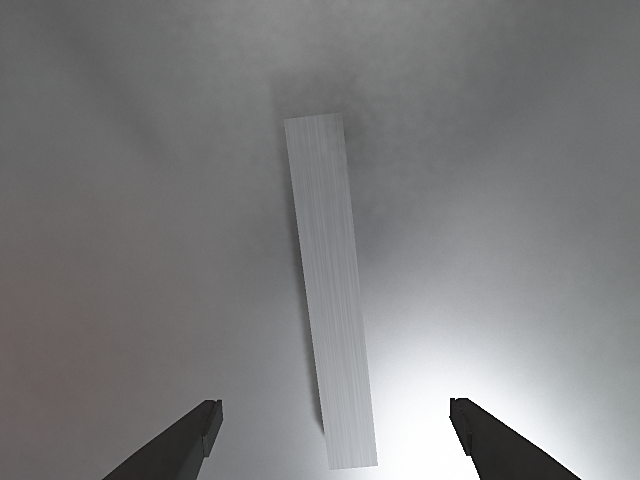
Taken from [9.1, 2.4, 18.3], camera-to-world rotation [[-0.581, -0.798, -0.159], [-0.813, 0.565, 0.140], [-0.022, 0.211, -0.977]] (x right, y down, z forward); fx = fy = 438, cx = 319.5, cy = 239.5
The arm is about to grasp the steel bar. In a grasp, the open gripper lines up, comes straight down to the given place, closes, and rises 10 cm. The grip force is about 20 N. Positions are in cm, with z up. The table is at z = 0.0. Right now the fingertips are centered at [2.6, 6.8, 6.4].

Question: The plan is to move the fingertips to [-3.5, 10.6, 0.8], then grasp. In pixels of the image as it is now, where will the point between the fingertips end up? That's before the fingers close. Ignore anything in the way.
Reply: [342, 476]

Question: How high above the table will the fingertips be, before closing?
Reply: 0.8 cm

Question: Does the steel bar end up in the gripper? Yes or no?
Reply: No

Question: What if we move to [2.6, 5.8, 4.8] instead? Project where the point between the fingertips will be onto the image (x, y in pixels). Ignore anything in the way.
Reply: [357, 366]

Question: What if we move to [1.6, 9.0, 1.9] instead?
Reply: [304, 391]

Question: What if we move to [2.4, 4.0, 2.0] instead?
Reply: [394, 312]

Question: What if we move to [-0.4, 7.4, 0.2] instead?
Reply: [361, 385]
